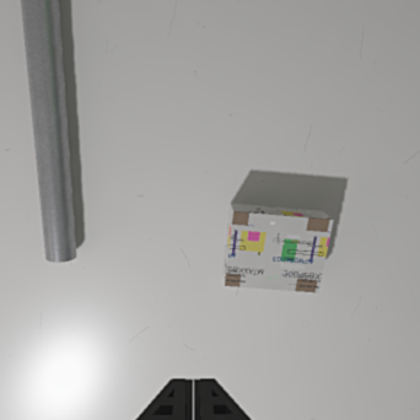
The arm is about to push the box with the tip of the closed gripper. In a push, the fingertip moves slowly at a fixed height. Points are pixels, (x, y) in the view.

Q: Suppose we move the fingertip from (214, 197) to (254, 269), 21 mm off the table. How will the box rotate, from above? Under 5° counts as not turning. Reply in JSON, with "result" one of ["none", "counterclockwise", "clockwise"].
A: {"result": "counterclockwise"}
